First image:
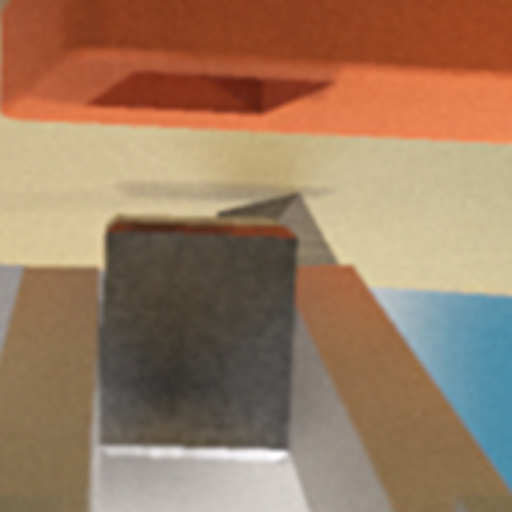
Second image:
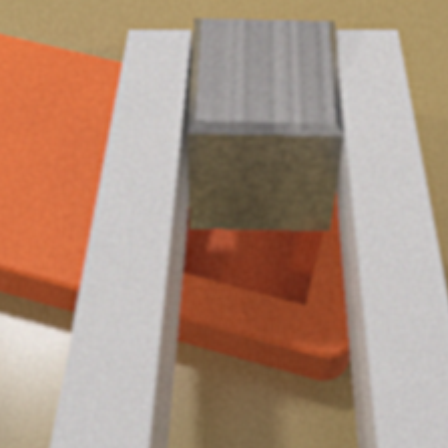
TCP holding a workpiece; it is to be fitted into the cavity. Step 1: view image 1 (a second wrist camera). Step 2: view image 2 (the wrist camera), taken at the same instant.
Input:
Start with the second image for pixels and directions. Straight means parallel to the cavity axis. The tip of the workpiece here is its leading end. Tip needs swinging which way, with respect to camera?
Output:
Away from the camera.
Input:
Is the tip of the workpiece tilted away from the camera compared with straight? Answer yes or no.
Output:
no
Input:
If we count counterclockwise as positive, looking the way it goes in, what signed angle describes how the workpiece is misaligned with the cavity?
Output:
15°
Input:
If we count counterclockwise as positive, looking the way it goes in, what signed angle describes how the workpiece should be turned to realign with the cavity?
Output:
-15°
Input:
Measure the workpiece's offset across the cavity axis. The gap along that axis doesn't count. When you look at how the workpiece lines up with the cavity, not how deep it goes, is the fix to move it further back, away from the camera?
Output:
No
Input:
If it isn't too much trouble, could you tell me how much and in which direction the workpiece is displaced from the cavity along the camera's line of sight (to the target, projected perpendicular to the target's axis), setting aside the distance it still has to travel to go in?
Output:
1.3 mm away from the camera
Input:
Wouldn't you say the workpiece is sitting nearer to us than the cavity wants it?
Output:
No
